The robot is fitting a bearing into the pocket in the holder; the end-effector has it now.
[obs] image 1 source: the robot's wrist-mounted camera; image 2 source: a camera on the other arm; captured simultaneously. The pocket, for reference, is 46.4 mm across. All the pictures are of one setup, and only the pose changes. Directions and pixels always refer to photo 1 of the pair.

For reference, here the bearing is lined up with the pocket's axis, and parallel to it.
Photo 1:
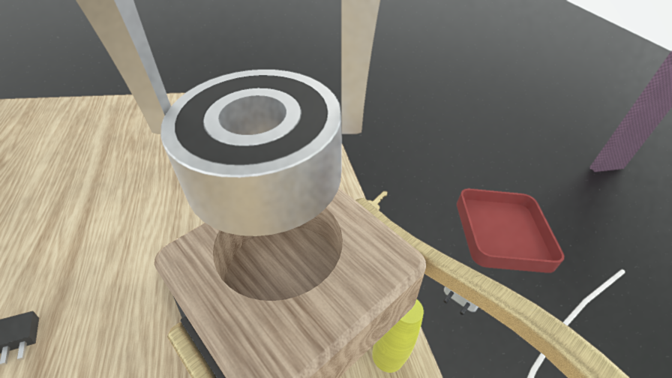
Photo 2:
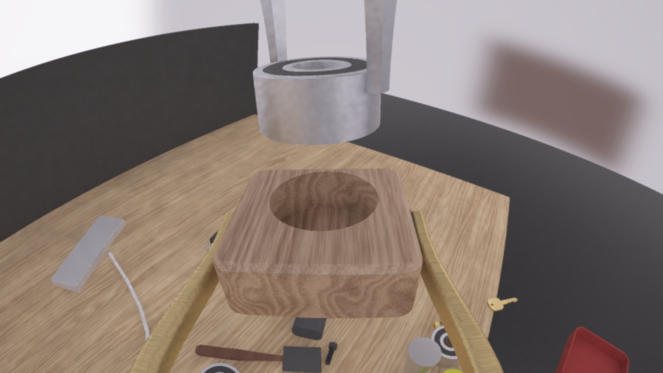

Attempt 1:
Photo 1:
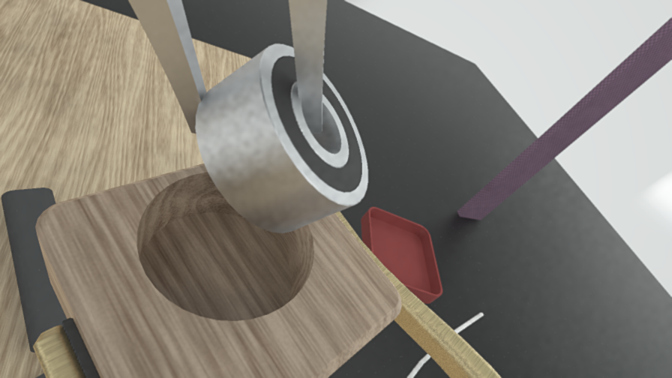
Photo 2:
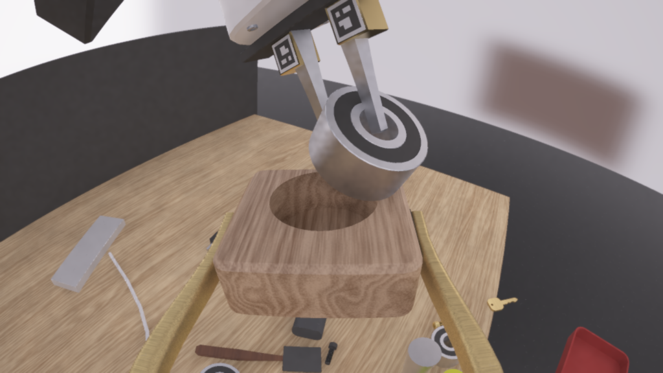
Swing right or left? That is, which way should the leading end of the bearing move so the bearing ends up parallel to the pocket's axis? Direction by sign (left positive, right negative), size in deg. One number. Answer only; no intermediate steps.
-32
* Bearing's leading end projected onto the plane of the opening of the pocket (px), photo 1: (252, 184)
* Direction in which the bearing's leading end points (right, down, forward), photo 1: [-0.81, 0.37, 0.45]

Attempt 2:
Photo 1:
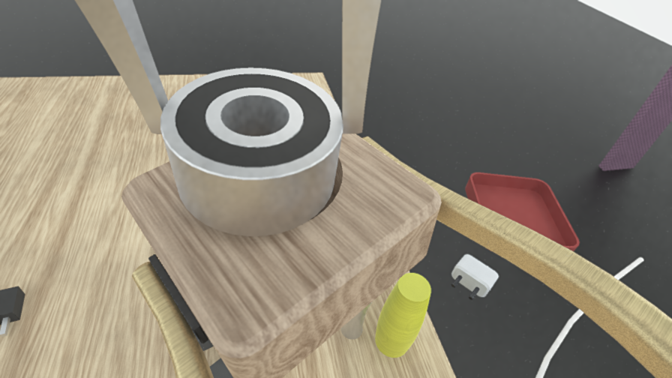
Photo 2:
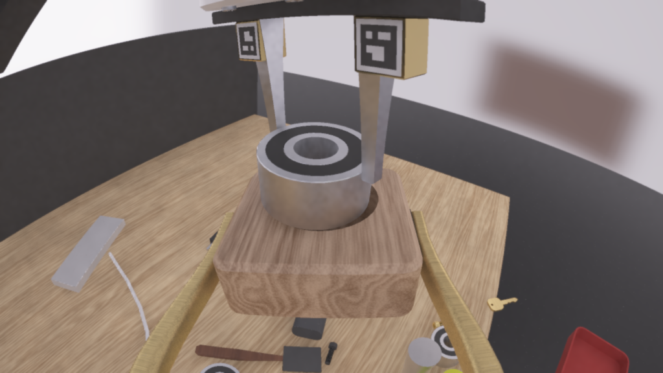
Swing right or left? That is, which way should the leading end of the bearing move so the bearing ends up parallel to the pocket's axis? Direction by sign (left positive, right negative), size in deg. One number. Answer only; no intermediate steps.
-7
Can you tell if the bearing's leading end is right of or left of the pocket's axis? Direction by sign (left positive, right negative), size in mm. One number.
+2.7
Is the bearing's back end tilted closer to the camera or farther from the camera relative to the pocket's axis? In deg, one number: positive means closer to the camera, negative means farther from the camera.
+3
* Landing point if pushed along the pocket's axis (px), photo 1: (259, 180)
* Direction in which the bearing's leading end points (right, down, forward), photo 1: [-0.12, 0.67, 0.73]

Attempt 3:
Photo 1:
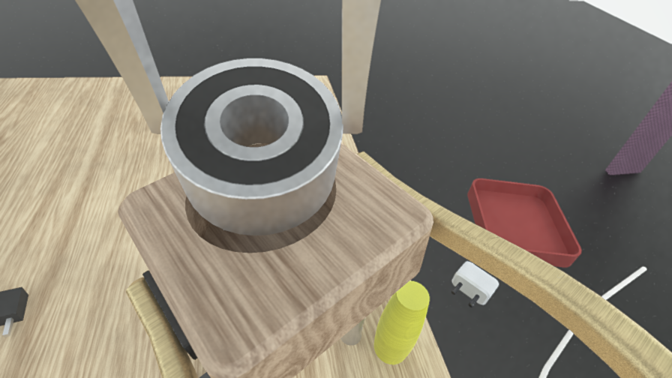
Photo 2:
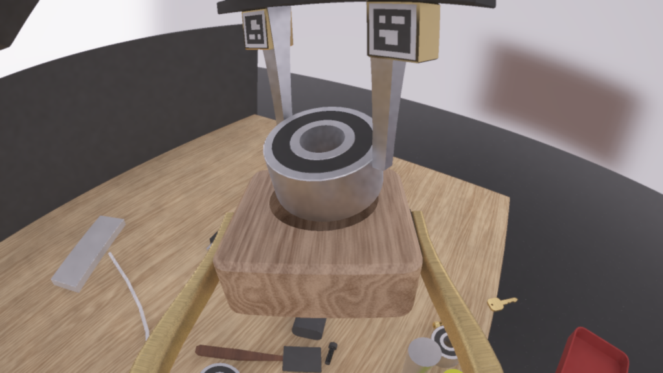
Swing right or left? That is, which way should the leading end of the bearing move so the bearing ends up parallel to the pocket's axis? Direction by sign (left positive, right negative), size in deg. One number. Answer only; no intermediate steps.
-2
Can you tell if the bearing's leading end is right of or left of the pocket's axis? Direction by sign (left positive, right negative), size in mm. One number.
-1.2
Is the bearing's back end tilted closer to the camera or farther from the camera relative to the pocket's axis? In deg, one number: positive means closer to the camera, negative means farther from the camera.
+15
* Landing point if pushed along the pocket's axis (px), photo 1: (264, 183)
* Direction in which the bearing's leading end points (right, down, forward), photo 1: [-0.10, 0.50, 0.86]

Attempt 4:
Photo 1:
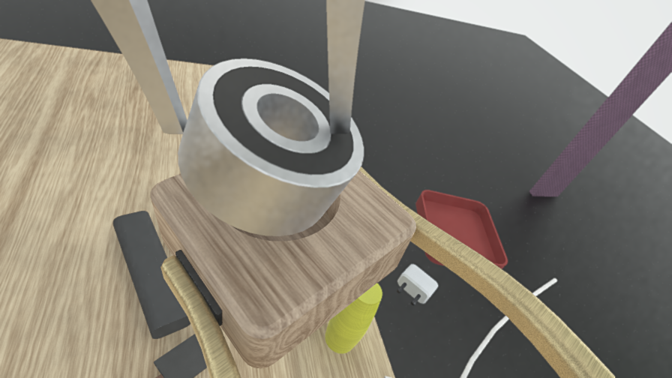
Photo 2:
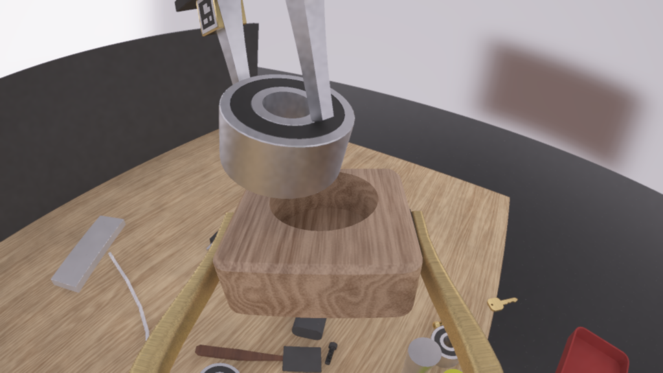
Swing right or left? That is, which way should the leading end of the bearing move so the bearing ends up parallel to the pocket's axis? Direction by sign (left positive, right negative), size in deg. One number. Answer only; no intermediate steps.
-19
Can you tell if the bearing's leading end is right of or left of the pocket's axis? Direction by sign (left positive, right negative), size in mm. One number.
+6.4
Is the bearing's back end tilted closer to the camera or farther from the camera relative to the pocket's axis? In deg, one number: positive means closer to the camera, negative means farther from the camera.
+2
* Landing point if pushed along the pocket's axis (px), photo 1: (258, 221)
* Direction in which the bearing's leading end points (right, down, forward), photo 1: [-0.48, 0.60, 0.64]
